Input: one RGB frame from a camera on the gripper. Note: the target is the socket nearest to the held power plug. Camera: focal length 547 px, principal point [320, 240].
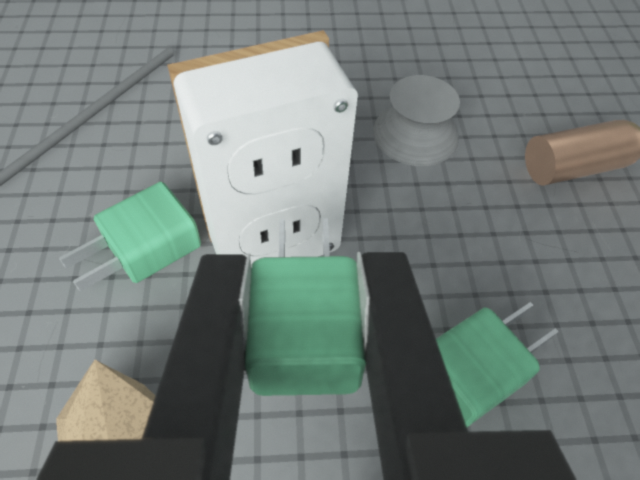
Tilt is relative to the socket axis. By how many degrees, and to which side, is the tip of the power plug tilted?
18.5° to the right

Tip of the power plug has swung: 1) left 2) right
2

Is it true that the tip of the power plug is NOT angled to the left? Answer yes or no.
yes

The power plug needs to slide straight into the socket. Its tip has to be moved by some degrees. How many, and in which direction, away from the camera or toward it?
10.2 degrees, toward the camera.

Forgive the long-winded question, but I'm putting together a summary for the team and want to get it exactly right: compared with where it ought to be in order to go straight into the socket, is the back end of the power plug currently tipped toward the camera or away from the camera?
Toward

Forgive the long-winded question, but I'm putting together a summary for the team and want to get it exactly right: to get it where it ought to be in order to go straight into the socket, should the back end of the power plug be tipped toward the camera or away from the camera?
Away

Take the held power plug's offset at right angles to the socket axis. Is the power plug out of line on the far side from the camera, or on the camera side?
On the far side from the camera, 3.2 mm.

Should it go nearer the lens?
Yes
